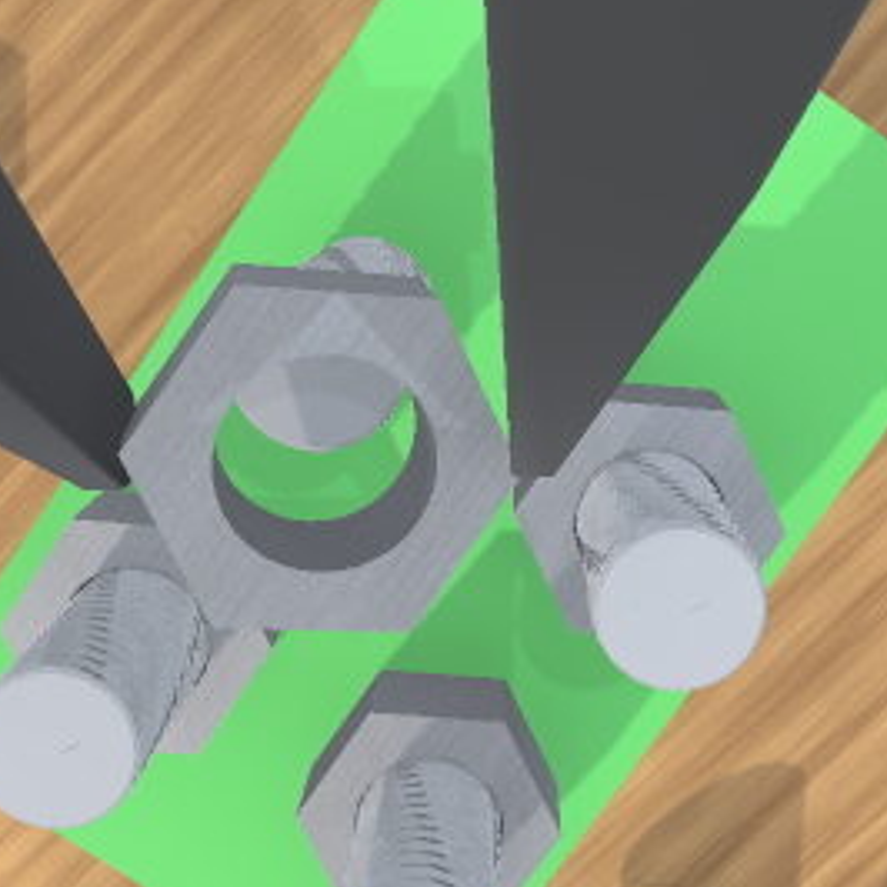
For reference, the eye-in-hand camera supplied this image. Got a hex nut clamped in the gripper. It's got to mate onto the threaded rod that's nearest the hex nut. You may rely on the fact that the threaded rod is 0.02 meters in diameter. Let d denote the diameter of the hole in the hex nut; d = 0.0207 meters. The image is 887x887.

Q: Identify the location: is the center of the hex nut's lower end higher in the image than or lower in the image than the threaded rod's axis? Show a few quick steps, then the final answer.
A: Leading end at [315, 424], threaded rod at [315, 364]
Gap along the axis ≈ 6.4 mm
Pushed straight on, it lands at [322, 412]
Its miss has a component of 48.7 px toward the bottom of the picture
Scale that way ≈ 9.25 px/mm
Offset = 48.7 / 9.25 = 5.3 mm
Answer: Lower

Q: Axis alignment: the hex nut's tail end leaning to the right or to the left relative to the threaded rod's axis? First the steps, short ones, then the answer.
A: Leading end at [315, 424]
10 mm back along its center line: [321, 447]
If it were straight, that would be at [301, 444]
The difference has a component of 19.5 px to the right
At about 10.41 px/mm, that's 19.5 / 10.41 = 1.9 mm
Its tail end leans asin(1.9 / 10) = 11° that way, so its leading end points to the left
Answer: Right

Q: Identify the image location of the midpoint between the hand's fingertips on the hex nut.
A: [322, 440]

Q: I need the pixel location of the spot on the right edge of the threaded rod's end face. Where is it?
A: [400, 363]

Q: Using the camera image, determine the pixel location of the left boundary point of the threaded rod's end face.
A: [230, 364]

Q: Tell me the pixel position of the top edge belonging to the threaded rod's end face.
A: [313, 279]

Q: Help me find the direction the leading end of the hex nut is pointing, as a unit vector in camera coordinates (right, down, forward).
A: [-0.20, -0.20, 0.96]

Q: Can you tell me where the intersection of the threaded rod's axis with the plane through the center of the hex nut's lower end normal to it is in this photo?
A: [307, 373]
